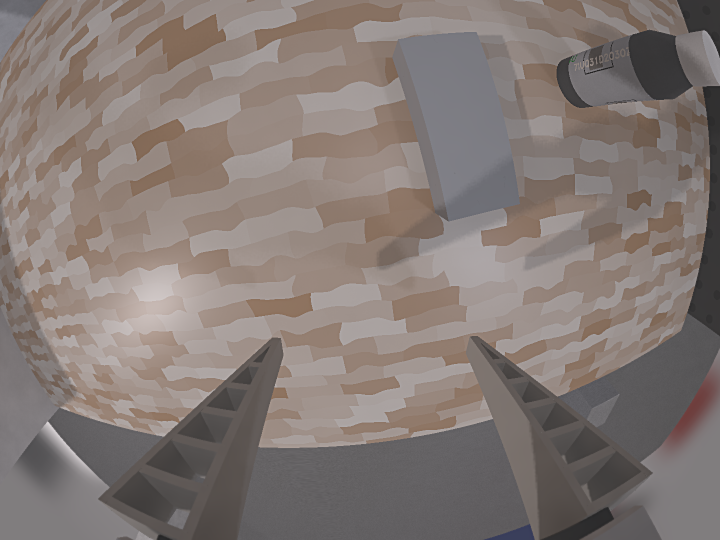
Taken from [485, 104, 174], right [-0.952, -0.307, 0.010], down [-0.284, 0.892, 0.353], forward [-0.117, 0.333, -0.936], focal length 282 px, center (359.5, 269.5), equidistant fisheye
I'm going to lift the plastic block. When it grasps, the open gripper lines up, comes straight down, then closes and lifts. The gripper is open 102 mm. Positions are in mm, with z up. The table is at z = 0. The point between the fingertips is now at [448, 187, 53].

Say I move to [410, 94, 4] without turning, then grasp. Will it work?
Yes.
